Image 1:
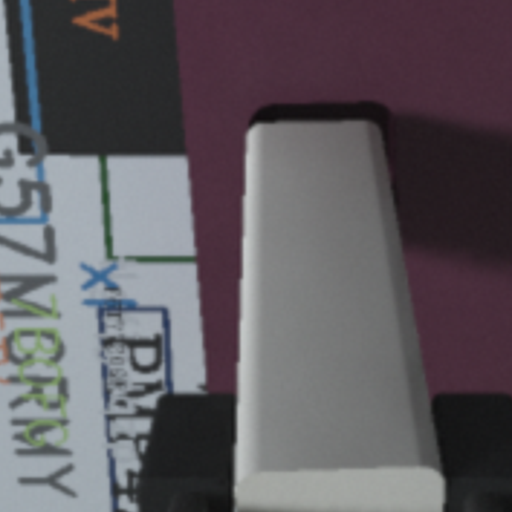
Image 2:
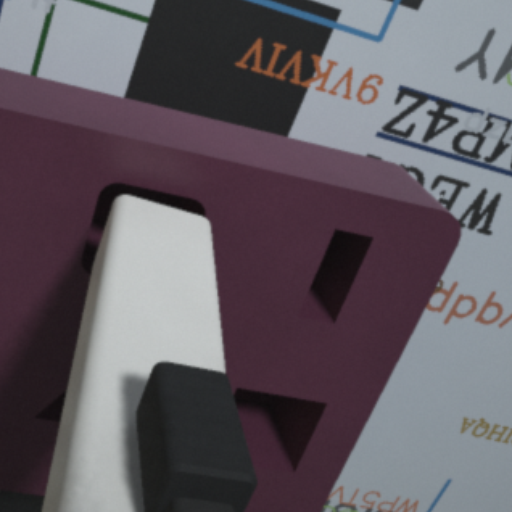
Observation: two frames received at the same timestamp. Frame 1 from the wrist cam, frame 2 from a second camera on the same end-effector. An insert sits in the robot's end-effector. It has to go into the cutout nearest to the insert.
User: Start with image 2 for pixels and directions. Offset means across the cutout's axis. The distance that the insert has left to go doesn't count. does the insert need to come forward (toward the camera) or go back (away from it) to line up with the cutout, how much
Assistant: back, 1 mm

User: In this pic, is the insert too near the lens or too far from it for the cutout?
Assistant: Too near

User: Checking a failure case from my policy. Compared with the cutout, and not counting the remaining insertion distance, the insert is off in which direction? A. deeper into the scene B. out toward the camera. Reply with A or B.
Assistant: B

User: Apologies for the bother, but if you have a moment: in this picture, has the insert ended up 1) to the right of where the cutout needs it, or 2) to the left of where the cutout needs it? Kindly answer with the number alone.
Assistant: 1

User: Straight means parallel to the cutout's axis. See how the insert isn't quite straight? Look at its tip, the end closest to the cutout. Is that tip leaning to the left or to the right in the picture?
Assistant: Right

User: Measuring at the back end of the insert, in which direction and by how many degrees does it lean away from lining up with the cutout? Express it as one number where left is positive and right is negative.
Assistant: +6°

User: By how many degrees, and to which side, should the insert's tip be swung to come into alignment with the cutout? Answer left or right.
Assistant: 6 degrees, left
